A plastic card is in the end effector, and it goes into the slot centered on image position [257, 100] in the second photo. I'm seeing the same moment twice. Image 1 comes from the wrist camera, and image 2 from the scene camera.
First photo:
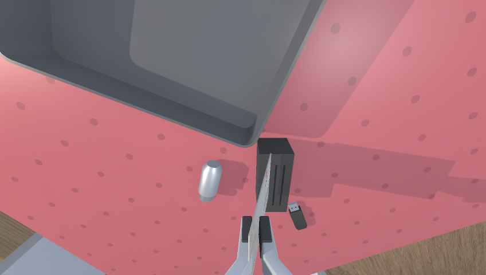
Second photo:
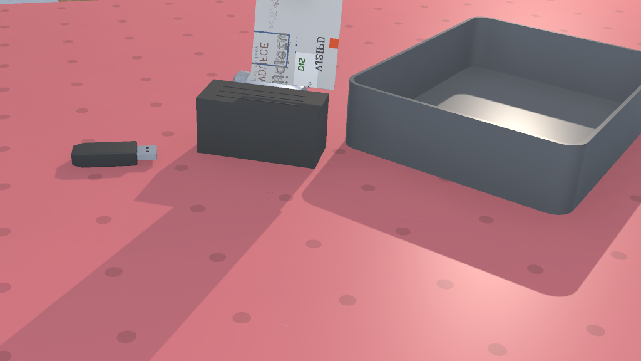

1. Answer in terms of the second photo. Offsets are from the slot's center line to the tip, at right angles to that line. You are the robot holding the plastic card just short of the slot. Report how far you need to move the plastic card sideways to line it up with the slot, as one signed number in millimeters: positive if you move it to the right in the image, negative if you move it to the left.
-21 mm

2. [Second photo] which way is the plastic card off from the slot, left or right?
right

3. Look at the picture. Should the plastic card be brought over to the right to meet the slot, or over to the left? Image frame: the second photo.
left

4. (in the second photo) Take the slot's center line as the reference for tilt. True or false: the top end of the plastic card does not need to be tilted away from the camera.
True

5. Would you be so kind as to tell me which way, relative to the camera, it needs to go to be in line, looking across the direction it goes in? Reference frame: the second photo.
Toward the camera

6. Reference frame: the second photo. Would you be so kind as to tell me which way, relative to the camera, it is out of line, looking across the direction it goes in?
Away from the camera

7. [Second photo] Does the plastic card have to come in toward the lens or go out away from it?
in

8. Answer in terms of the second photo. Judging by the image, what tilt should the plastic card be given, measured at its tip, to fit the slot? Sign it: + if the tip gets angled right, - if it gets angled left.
3°

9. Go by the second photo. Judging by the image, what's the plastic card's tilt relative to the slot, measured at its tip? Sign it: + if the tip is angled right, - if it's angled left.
-3°
